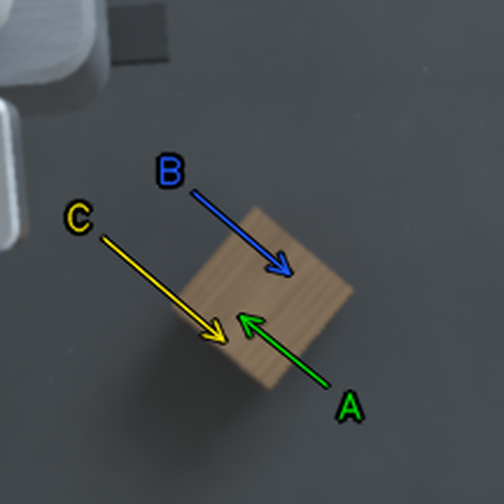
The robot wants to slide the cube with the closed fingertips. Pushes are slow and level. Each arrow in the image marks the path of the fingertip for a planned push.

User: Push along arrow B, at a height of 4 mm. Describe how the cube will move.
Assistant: It slides, and turns clockwise by about 45° (seen from above).
